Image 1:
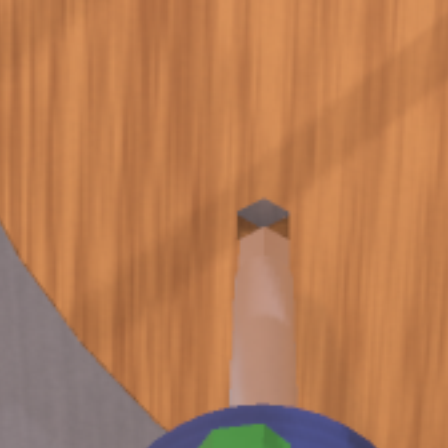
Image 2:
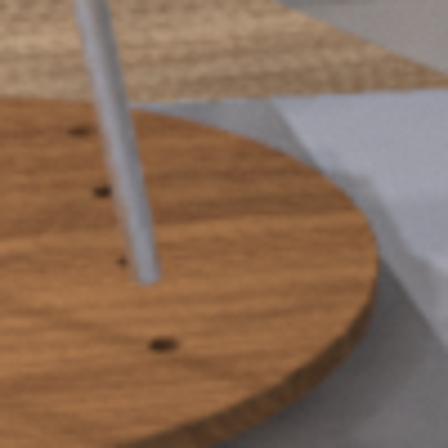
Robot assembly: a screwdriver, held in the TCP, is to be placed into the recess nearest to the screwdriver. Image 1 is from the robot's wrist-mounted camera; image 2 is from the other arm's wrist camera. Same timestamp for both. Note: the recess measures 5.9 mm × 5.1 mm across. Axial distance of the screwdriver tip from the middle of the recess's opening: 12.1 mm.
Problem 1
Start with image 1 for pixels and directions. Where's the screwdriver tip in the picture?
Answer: (264, 252)

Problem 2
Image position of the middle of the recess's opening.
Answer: (263, 225)

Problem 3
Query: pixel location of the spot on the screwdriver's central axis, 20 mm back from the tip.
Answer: (263, 317)

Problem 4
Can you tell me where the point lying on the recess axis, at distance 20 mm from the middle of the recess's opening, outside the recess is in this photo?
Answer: (262, 317)

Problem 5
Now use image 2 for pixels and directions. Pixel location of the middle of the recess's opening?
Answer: (165, 345)

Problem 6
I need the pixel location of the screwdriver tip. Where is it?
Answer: (147, 280)

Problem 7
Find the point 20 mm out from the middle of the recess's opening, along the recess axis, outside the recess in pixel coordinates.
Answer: (163, 233)

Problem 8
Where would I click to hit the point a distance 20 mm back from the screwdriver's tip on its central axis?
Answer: (123, 166)

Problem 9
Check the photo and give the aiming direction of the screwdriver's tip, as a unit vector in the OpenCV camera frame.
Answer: [0.13, 0.87, 0.48]

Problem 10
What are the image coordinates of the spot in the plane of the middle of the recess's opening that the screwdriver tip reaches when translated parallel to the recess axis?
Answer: (148, 346)

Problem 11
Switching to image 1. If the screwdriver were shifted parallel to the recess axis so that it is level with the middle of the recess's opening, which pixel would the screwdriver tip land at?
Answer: (264, 199)

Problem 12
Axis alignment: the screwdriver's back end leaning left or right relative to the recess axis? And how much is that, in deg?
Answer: 0°

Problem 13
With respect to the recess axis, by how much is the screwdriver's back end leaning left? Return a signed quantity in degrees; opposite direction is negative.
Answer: 0

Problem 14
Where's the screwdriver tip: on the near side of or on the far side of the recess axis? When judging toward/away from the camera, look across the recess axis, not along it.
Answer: Near side

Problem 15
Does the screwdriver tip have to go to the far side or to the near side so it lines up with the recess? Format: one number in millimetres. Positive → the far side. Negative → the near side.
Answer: 2.8

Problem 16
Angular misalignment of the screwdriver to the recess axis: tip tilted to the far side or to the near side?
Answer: Far side

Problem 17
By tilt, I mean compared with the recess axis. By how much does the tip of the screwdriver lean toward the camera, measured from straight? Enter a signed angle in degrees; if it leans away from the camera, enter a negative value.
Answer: -9°
